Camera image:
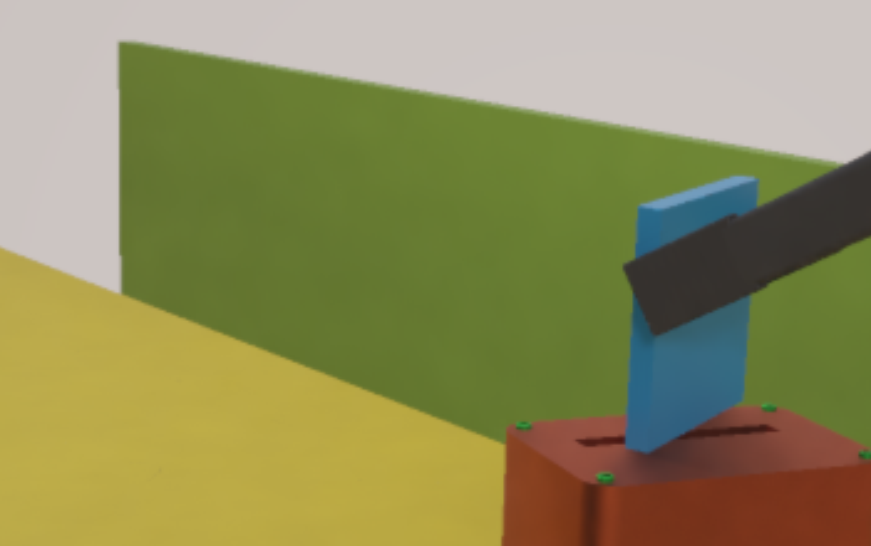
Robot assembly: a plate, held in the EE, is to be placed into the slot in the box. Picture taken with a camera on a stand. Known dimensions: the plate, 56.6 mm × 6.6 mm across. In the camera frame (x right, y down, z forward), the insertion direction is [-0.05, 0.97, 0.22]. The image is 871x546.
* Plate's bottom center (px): (686,423)
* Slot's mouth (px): (679,435)
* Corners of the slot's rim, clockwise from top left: (573,439), (766,424), (780,431), (585,447)
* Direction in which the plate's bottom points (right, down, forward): [-0.05, 0.96, 0.27]
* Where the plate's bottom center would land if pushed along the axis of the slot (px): (686,428)
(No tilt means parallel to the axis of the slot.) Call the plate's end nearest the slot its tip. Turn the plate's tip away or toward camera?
toward
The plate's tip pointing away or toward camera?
away
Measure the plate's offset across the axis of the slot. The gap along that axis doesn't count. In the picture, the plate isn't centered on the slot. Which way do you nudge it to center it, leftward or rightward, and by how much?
Leftward, 2 mm
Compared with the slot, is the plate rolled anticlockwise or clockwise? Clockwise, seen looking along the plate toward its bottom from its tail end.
Anticlockwise
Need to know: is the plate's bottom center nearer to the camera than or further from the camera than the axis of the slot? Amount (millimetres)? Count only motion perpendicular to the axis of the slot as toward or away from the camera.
Hard to tell from this view: probably between 2 mm further and 13 mm further. A closer look or another angle would help.
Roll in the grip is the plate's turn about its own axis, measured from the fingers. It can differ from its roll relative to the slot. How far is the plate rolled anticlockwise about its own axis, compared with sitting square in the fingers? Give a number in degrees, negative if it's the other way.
-5.8
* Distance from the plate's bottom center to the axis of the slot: 7 mm
